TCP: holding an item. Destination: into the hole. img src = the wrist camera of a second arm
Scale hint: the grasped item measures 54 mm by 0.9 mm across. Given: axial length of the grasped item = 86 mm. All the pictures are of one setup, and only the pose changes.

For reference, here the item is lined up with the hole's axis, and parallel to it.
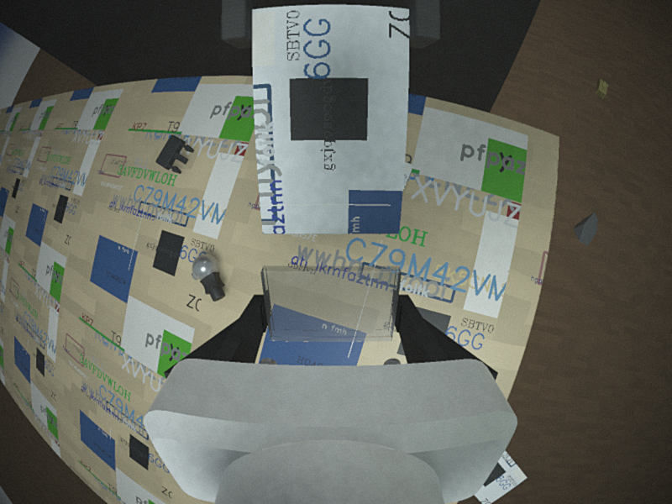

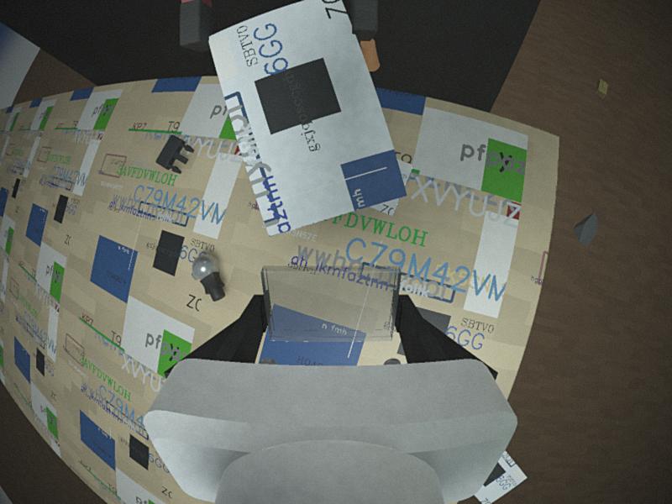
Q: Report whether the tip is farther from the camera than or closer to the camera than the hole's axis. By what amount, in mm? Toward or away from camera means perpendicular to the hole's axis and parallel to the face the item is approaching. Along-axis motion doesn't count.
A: Closer, 3.6 mm
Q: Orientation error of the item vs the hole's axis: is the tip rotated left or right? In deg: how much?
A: Right, 17 degrees
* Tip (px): [337, 216]
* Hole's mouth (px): [331, 268]
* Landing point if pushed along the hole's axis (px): [336, 273]
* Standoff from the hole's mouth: 24.4 mm
